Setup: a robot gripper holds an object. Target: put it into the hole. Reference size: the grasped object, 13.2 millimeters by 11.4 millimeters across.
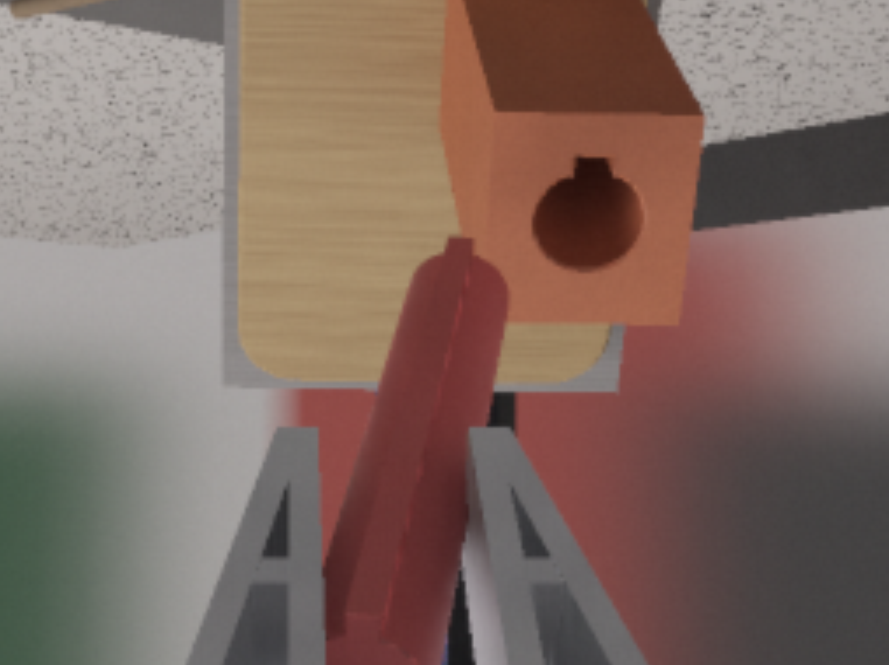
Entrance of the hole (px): (589, 221)
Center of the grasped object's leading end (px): (459, 296)
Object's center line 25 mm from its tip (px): (429, 416)
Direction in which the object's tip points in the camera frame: [0.21, -0.39, 0.90]
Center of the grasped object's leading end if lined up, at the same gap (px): (608, 276)
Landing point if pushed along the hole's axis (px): (448, 240)
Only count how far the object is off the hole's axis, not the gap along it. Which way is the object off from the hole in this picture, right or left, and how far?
Left, 16.6 mm
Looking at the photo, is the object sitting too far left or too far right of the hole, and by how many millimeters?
Too far left, 16.6 mm
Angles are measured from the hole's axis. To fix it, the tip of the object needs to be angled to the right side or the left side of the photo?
It needs to be angled to the left side.
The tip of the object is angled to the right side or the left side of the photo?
It is angled to the right side.
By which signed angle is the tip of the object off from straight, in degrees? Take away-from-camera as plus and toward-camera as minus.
+4°
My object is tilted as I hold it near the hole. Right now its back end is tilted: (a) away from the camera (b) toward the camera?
b
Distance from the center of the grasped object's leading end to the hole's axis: 1.67 cm
